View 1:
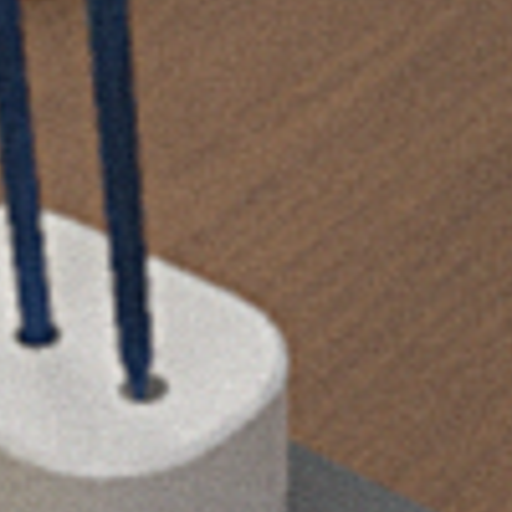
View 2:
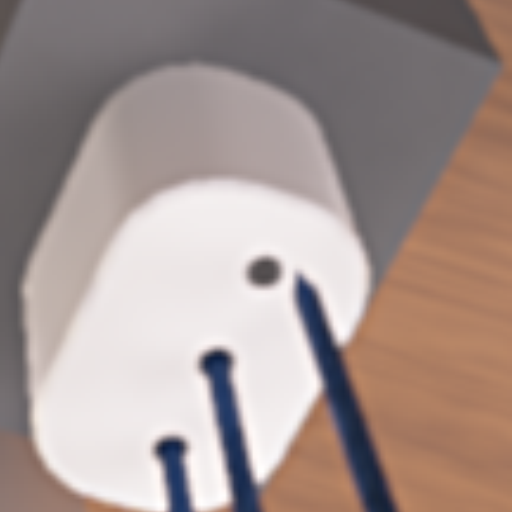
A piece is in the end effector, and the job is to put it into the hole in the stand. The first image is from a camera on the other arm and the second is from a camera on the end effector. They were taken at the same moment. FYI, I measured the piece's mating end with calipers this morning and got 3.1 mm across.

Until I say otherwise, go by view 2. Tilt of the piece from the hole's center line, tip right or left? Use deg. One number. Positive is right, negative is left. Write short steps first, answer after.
Tip at [297, 270]
30 mm back along its center line: [357, 442]
If it were straight, that would be at [346, 442]
The difference has a component of 10.5 px right
At about 10.75 px/mm, that's 10.5 / 10.75 = 1.0 mm
Its back end leans asin(1.0 / 30) = 2° that way, so its tip points left
Final answer: -2
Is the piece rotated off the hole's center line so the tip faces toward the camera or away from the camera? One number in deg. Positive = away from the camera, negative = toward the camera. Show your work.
If it were straight, the piece would be seen about 33° from end-on
It's seen about 34° from end-on
Its back end leans 34 - 33 = 1° away from the camera, so its tip points toward the camera
Final answer: -1
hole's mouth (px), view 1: [143, 388]
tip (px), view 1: [139, 401]
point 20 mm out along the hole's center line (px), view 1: [131, 179]
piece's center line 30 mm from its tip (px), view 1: [112, 69]
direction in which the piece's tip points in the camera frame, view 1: [0.02, 0.67, 0.74]
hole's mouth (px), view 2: [264, 272]
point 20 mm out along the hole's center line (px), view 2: [293, 381]
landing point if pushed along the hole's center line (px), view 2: [295, 264]
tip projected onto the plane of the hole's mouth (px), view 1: [140, 413]
